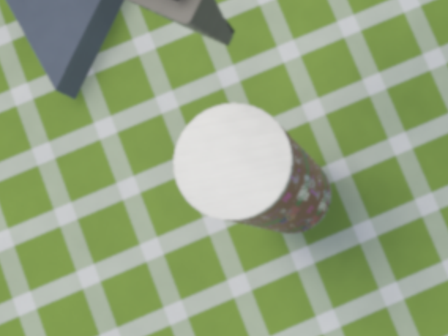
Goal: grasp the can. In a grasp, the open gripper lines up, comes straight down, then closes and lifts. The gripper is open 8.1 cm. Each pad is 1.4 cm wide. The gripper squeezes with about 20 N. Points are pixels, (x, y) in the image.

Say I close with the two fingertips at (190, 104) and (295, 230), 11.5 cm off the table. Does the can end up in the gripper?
Yes.
